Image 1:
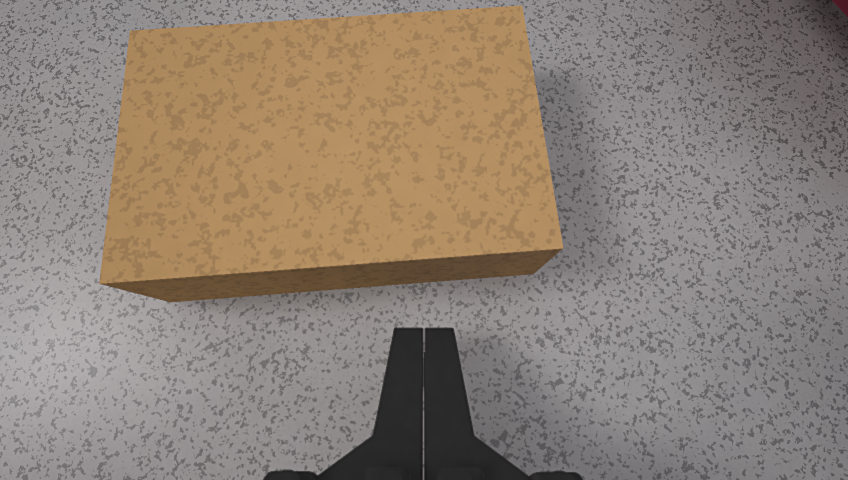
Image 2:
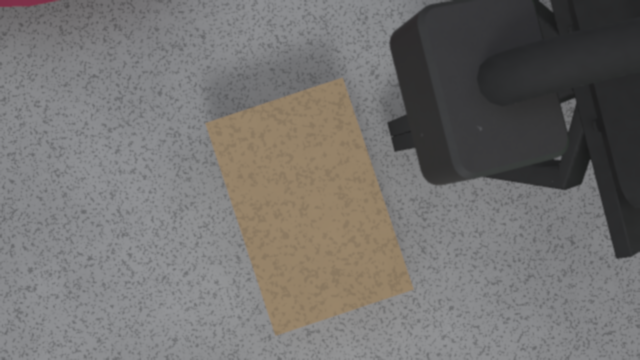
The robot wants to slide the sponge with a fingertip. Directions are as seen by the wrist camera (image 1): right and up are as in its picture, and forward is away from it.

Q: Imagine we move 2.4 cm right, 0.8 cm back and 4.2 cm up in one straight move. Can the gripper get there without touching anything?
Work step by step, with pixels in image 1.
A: Path of the gripper's tip: [423, 350] to [536, 158]
Height above the table: 0.9 cm to 2.9 cm
After 1.6 cm, a finger hits the sponge at [431, 264].
Answer: No

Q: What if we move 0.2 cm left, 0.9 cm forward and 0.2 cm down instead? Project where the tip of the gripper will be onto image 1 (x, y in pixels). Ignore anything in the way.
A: [415, 351]
